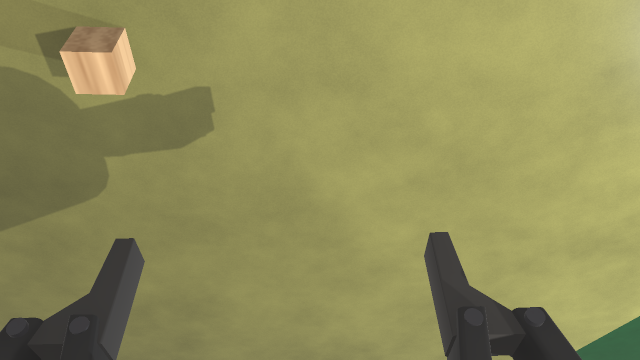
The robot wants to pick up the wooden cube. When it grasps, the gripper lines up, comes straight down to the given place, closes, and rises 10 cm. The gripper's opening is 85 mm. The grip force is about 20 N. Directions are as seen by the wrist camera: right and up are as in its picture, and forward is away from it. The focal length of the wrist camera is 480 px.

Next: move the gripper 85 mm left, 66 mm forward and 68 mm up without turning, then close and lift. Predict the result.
It's held firmly, and lifts cleanly.

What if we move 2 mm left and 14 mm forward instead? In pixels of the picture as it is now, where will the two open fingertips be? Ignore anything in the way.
[150, 243] and [411, 238]
